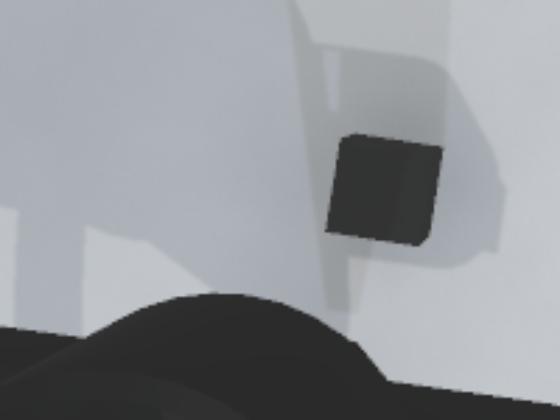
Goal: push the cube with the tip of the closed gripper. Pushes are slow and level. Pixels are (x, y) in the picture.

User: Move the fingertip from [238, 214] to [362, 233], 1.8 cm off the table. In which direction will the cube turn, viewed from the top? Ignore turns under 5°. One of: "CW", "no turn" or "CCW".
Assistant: CCW
